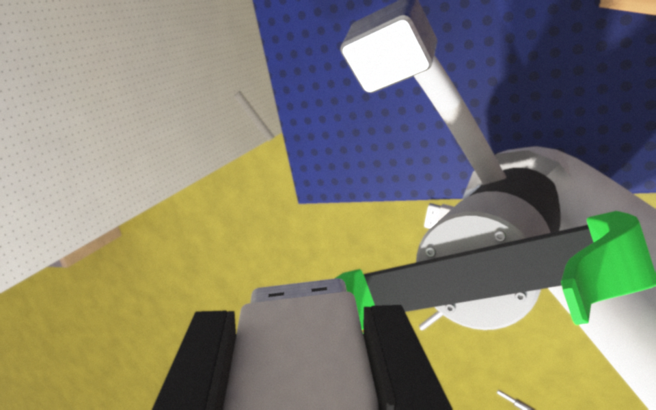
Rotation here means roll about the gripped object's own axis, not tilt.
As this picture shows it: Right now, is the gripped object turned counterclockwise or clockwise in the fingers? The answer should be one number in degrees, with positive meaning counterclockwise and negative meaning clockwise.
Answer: 6

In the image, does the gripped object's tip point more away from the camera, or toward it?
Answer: away
